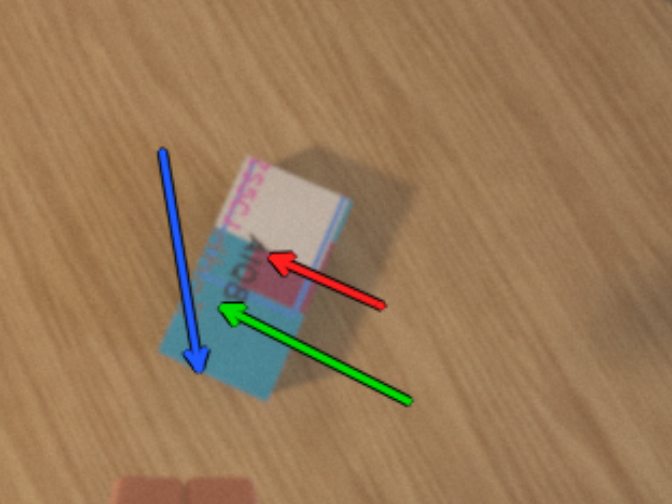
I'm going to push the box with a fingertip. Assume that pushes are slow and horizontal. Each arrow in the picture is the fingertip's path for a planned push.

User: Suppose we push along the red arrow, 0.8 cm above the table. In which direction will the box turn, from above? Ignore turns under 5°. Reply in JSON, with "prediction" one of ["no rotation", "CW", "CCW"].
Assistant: {"prediction": "CCW"}
